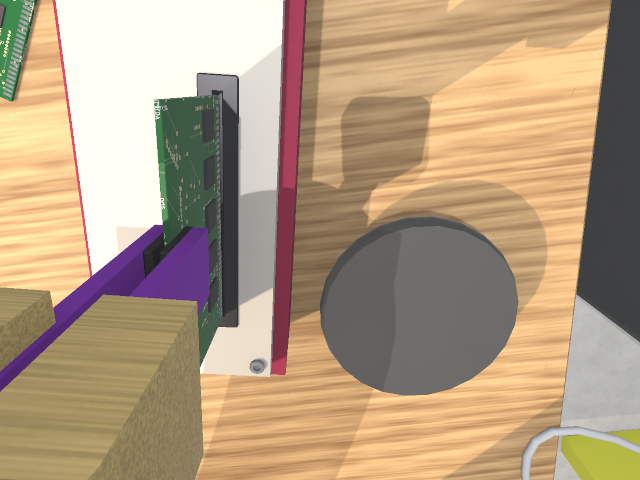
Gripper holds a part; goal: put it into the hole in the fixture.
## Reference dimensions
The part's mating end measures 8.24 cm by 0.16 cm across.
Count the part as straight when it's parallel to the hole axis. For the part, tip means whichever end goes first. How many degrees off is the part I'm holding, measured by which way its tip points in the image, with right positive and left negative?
2°

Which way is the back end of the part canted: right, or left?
It's canted left.

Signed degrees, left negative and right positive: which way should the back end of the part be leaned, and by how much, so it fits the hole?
+2°
